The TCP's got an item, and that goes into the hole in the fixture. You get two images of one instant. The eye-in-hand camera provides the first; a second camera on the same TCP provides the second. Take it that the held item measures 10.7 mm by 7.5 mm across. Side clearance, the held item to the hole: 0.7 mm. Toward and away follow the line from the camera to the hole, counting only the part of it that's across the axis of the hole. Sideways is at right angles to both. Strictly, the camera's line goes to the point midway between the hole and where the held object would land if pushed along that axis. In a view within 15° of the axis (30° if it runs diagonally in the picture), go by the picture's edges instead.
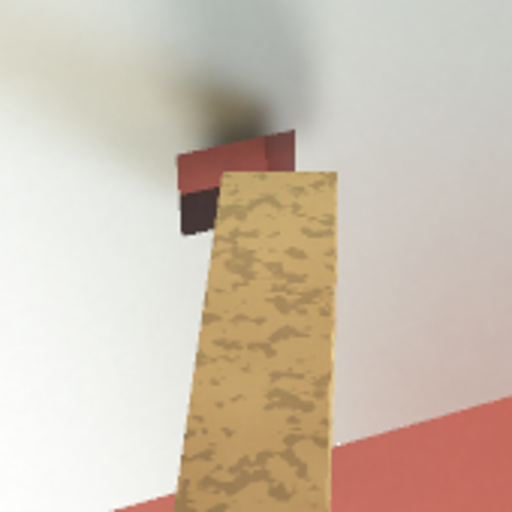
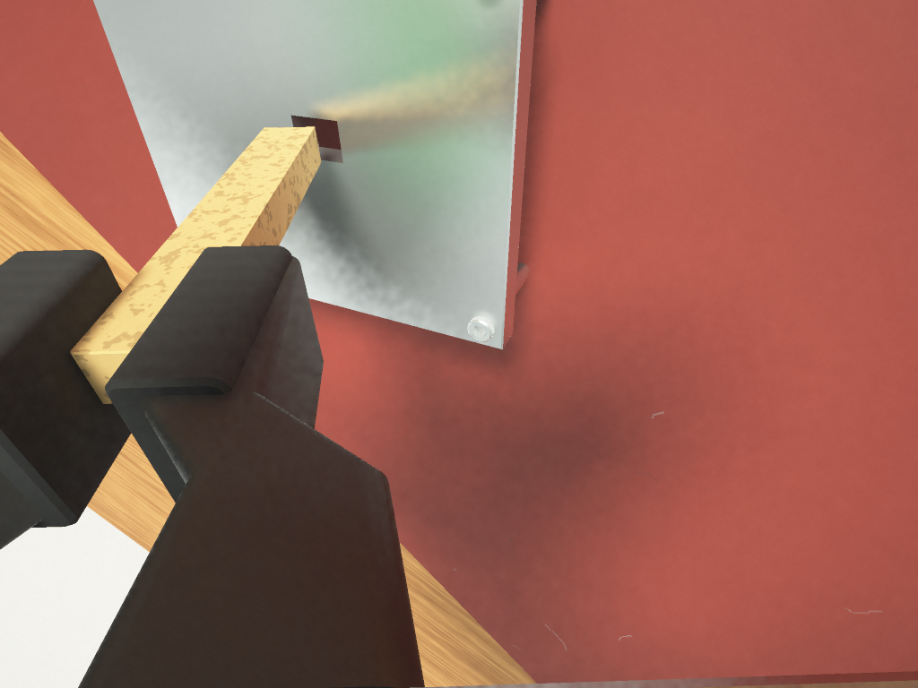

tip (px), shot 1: x=281, y=205
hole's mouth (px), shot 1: x=238, y=183
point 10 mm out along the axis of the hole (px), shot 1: x=278, y=231
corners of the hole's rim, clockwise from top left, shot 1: x=176, y=155, x=294, y=129, x=296, y=210, x=181, y=237
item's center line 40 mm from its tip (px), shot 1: x=259, y=459
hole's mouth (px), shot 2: x=317, y=139
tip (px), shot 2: x=293, y=145
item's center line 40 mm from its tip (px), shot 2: x=236, y=231
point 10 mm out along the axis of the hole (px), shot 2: x=288, y=152
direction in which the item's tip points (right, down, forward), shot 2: [-0.02, -0.63, 0.77]
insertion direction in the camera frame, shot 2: [0.41, -0.57, 0.72]
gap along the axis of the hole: 5.5 mm
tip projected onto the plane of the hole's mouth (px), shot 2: x=309, y=138
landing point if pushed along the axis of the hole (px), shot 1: x=258, y=179
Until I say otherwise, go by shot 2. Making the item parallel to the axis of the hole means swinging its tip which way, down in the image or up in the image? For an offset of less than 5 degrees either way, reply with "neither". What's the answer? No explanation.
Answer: down
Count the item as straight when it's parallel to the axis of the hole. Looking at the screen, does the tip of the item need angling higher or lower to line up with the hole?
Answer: Lower
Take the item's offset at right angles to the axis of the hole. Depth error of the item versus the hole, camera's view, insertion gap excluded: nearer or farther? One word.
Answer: farther
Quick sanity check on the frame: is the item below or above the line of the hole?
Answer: Above
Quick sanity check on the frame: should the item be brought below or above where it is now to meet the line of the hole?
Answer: Below
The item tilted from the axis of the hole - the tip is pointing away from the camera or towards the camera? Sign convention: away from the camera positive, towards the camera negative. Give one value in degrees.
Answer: +23.0
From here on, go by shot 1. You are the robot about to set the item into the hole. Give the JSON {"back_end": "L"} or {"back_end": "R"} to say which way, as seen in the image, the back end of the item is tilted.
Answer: {"back_end": "L"}
